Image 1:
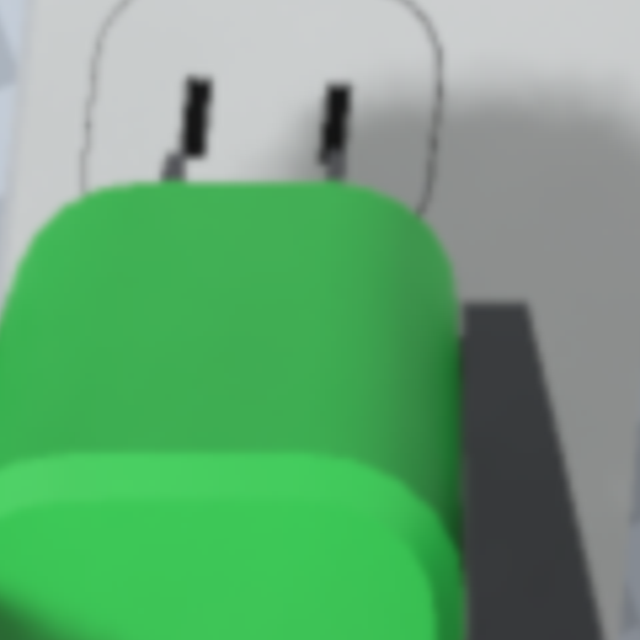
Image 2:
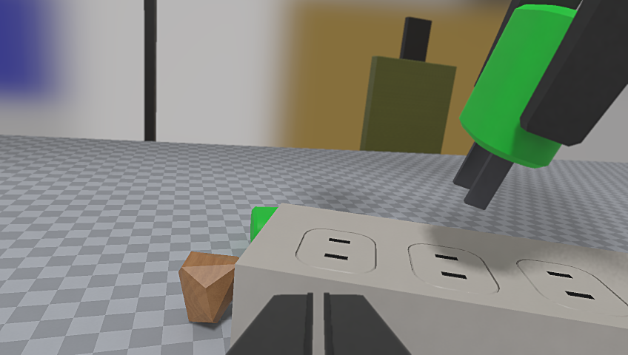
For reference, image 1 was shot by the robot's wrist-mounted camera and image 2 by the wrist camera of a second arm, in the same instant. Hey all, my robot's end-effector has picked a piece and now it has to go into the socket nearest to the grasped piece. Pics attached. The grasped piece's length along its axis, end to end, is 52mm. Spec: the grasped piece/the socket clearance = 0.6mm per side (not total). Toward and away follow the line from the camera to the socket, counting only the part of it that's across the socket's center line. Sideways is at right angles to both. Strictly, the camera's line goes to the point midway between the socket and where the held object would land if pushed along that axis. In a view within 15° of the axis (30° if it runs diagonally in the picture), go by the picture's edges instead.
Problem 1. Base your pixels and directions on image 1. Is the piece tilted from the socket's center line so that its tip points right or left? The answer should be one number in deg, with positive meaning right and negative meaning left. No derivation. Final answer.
11
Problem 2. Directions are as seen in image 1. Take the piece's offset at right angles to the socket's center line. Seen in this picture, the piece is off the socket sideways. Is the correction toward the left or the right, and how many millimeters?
Toward the right, 3.6 mm
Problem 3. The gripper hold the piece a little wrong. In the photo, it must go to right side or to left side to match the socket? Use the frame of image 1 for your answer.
Right side
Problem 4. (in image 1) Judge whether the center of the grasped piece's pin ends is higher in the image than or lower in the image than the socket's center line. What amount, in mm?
0.4 mm higher
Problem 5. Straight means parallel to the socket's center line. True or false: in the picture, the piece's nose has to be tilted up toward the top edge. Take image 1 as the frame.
False
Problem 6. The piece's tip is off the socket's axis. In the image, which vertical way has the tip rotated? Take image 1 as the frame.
Up
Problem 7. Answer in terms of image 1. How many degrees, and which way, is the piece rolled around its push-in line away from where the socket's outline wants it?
6° counterclockwise.
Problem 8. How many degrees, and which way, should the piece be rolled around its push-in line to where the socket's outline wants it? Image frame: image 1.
6° clockwise.
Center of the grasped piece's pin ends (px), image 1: (257, 187)
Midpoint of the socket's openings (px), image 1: (266, 121)
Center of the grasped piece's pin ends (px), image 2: (467, 195)
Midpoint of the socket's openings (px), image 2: (449, 265)
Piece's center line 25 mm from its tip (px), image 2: (511, 119)
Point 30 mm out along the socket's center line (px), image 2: (468, 176)
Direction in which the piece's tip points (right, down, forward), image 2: [-0.32, 0.85, 0.41]
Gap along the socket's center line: 24.8 mm
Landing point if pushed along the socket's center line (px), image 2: (451, 271)
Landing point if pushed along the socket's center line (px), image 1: (226, 118)
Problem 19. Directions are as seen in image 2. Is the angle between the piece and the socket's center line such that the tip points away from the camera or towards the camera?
Away
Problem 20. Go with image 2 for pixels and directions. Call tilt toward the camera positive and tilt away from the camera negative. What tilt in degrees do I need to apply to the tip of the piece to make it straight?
+5°
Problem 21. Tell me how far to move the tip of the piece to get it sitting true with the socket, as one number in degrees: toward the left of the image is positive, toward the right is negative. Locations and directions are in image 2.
-16°
